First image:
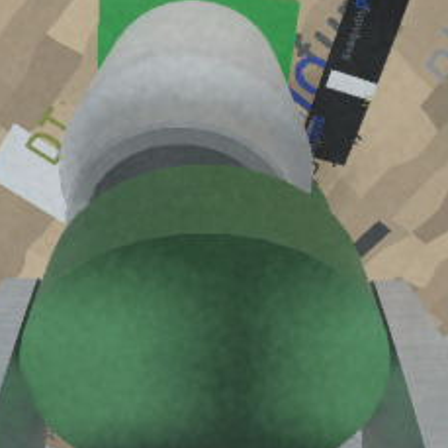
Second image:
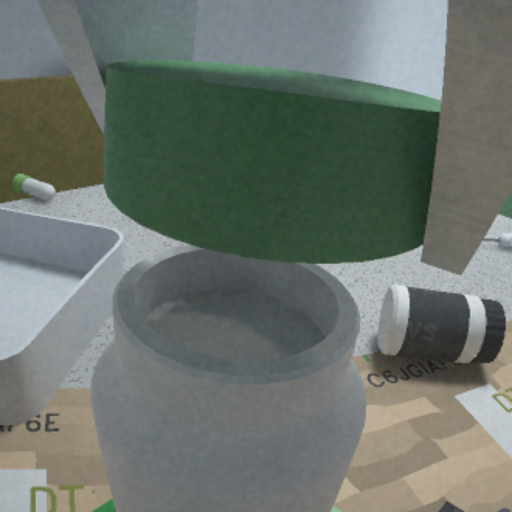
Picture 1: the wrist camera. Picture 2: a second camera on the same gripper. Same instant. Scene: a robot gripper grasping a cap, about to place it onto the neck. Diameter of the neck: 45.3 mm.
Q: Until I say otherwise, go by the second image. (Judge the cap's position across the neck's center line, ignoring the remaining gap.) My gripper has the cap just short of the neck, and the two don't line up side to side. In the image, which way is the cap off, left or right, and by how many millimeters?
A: Right, 3.9 mm

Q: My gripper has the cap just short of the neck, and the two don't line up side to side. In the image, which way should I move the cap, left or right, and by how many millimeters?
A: Left, 3.9 mm

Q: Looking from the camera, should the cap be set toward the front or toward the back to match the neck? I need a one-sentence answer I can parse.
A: It should be set toward the back.

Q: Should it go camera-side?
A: No.
